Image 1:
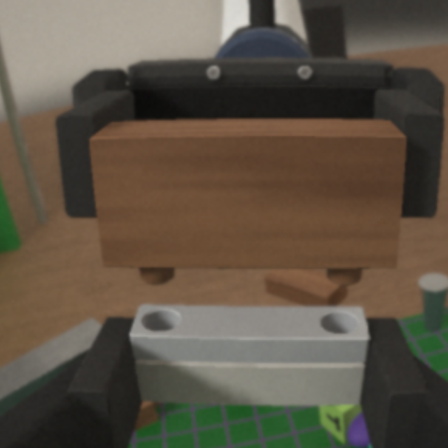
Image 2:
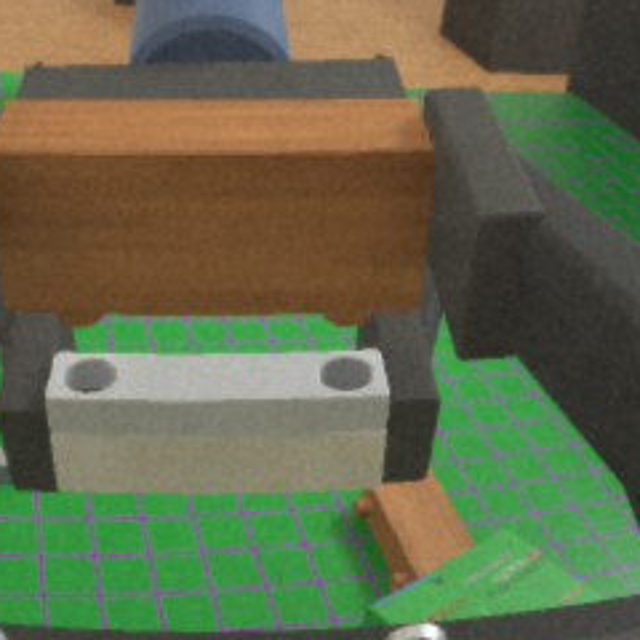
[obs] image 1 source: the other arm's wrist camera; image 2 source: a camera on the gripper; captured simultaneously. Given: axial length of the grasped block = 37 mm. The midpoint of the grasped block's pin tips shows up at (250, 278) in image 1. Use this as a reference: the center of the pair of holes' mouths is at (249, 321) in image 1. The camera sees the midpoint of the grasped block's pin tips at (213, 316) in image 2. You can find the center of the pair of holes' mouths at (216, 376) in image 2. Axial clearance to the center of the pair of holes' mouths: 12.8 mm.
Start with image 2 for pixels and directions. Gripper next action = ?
Tilt the grasped block's rear end 5° further from the camera, pivoting on its leading end. Then guide it straight in.

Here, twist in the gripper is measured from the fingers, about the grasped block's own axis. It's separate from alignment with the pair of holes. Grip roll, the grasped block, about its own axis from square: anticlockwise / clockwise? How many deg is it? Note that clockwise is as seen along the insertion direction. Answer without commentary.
0°
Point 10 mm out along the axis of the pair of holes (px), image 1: (249, 288)
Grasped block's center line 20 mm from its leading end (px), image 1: (248, 200)
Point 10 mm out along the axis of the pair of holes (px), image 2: (215, 330)
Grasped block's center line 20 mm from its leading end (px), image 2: (211, 219)
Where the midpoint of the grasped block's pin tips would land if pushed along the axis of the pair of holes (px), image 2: (214, 375)
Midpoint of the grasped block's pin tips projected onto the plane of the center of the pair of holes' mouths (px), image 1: (250, 322)

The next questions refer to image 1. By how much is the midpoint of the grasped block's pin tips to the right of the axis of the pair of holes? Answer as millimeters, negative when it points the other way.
0

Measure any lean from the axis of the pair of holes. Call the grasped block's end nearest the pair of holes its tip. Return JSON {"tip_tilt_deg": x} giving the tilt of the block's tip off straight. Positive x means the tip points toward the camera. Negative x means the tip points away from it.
{"tip_tilt_deg": 5}

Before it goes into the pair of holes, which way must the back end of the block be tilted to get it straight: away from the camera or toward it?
The back end must be tilted 5° toward the camera.
